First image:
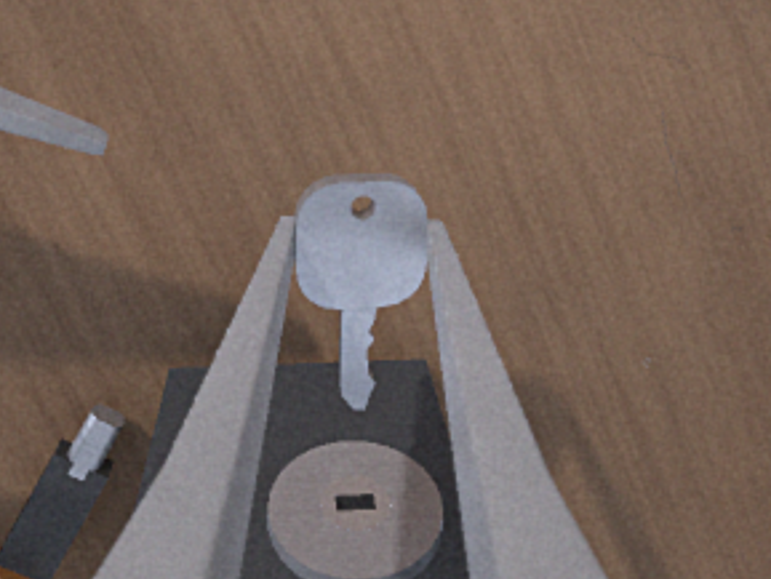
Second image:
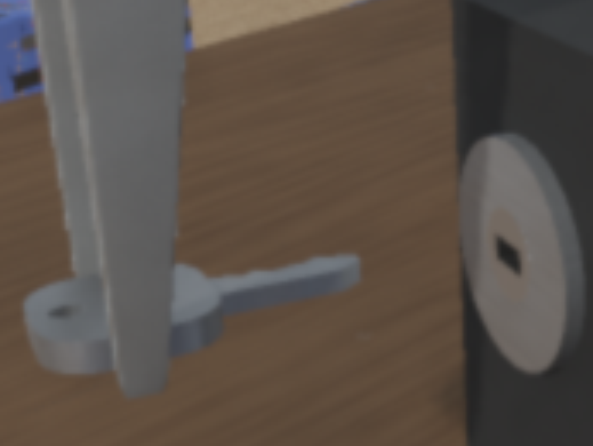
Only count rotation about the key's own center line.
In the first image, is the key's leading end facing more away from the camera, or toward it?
Away
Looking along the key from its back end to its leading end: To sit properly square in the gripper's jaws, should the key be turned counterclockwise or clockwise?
Clockwise
